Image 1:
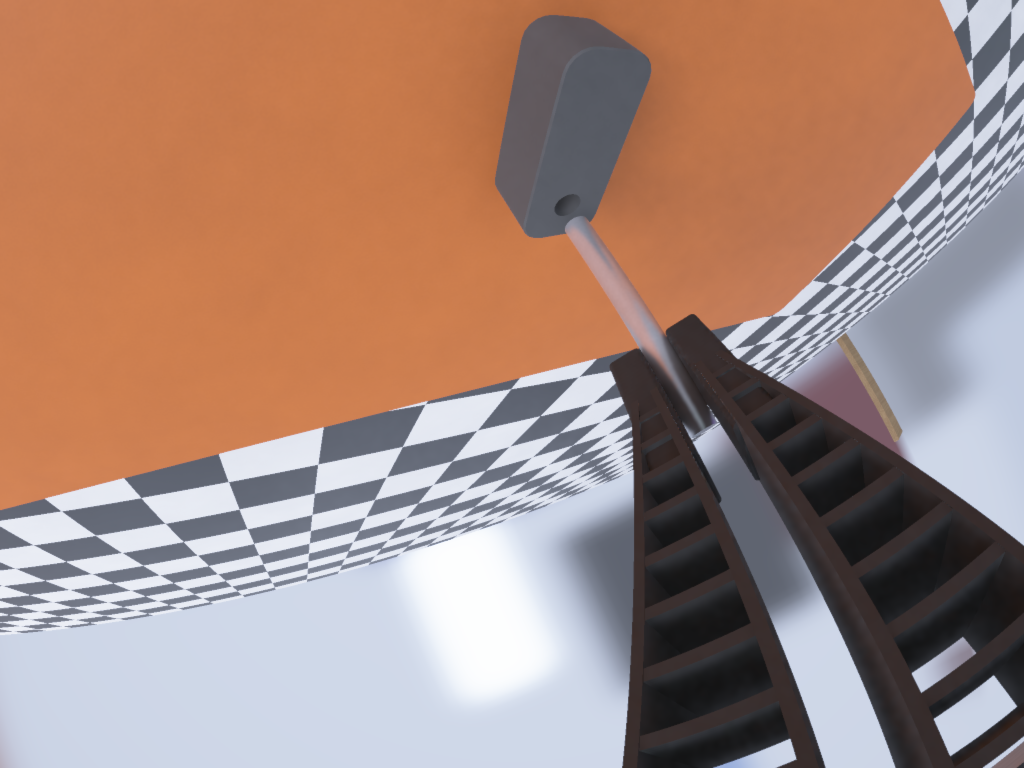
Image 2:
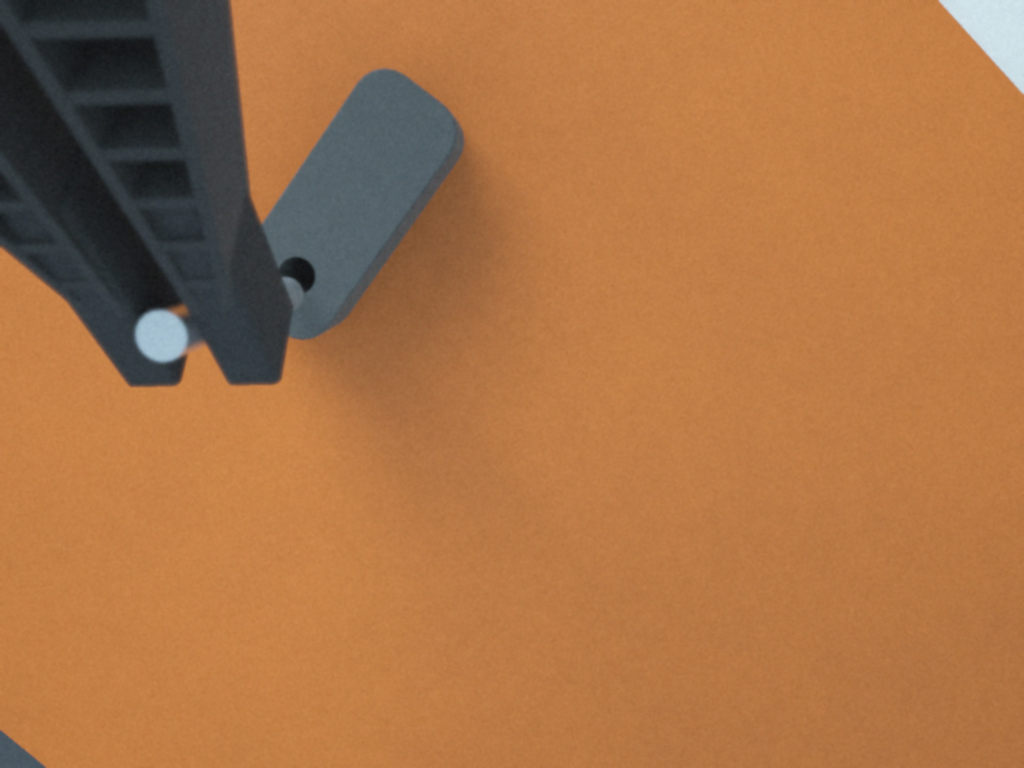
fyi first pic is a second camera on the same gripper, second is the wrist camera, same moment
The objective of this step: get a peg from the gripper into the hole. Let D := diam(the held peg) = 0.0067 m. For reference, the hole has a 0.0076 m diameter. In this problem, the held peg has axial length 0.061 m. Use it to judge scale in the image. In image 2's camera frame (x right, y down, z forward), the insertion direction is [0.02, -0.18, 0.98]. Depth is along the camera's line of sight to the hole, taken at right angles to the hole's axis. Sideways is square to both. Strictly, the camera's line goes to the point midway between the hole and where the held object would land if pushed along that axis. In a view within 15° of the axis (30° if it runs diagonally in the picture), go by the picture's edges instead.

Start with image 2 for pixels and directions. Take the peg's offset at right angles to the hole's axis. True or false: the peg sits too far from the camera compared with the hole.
True

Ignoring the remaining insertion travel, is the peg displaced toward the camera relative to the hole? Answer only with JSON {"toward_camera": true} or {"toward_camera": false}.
{"toward_camera": false}
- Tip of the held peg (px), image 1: (576, 225)
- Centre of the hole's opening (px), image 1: (567, 205)
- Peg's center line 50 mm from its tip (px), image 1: (680, 388)
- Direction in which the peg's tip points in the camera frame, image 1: [-0.40, -0.84, 0.37]
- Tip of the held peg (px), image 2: (286, 294)
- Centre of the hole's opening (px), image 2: (296, 275)
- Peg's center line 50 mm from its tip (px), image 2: (192, 325)
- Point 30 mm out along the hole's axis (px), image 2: (251, 287)
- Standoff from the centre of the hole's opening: 5 mm
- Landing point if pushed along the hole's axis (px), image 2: (292, 292)
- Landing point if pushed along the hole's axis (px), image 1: (568, 214)

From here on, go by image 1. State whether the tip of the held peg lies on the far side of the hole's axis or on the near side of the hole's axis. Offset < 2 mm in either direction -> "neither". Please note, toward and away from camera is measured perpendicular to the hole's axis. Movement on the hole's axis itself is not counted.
Far side

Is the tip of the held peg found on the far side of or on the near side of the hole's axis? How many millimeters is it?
Far side, 3 mm
